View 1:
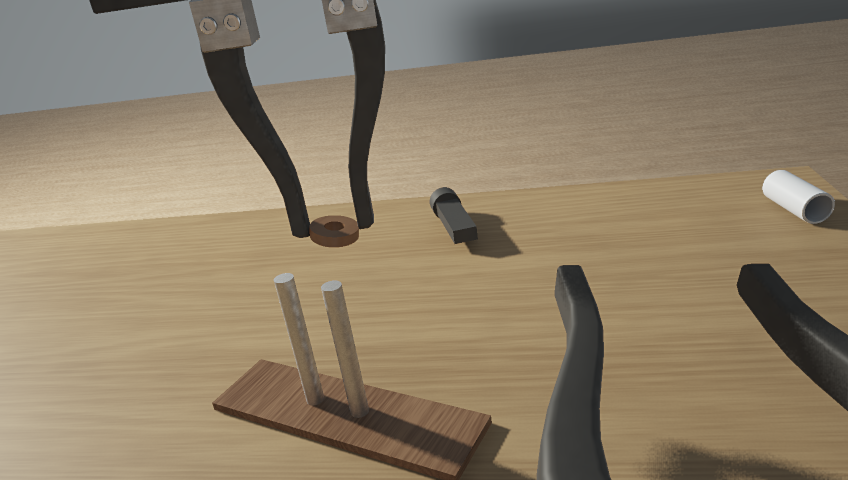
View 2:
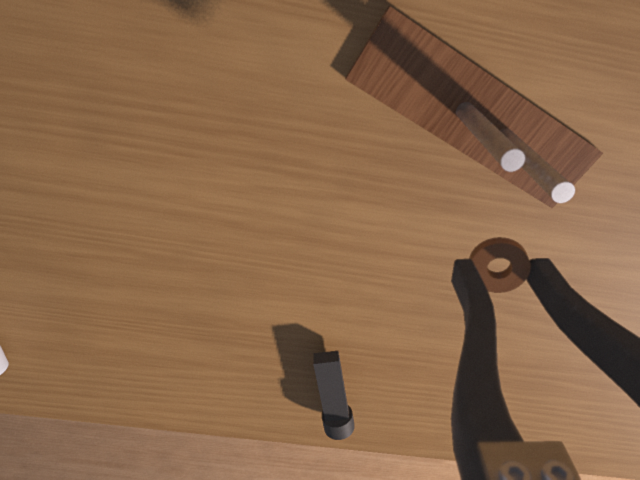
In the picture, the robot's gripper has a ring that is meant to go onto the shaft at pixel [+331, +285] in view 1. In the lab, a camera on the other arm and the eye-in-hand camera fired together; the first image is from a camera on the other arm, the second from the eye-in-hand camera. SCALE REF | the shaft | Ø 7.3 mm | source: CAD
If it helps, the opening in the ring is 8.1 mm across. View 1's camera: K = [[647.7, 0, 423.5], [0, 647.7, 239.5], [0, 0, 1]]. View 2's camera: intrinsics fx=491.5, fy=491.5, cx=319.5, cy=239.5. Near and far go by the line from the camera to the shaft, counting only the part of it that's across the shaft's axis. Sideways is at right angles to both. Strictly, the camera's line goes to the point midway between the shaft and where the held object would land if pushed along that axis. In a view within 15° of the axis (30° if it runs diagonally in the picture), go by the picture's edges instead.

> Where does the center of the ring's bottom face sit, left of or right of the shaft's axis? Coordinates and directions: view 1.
right
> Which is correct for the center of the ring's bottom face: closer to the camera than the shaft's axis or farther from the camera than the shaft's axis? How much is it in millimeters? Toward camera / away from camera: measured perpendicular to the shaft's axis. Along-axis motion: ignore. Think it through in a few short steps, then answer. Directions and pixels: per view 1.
View 1: leading end at (334, 236), shaft at (331, 285)
View 2: leading end at (497, 261), shaft at (513, 160)
Let g be the gap along the axis, d the offset away from view 1's camera, and s the offset to the right in view 1
s ≈ 5.2 mm
In view 1 it looks 19.1 mm out along the axis: 0.88 g + 0.47 d - 0.01 s = 19.1
In view 2 it looks -26.4 mm across the axis (right is positive): -0.62 d - 0.78 s = -26.4
Solving: g = 2.5 mm, d = 36.0 mm
=> farther, 36.0 mm
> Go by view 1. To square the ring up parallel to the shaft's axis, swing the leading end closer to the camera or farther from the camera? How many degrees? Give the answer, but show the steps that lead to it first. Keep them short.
If it were straight, the ring would be seen about 66° from end-on
It's seen about 63° from end-on
Its back end leans 66 - 63 = 3° closer to the camera, so its leading end points farther from the camera
=> closer, 3°
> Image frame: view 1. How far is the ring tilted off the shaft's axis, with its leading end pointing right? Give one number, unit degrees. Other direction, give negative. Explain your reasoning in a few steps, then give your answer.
Leading end at (334, 236)
10 mm back along its center line: (334, 213)
If it were straight, that would be at (329, 213)
The difference has a component of 4.5 px right
At about 2.55 px/mm, that's 4.5 / 2.55 = 1.8 mm
Its back end leans asin(1.8 / 10) = 10° that way, so its leading end points left
=> -10
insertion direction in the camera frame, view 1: [0.13, 0.89, 0.43]
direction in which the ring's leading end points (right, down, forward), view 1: [-0.06, 0.89, 0.46]
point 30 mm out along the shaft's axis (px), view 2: (552, 201)
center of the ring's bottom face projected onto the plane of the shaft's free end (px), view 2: (495, 258)
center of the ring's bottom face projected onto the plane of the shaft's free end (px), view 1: (335, 241)
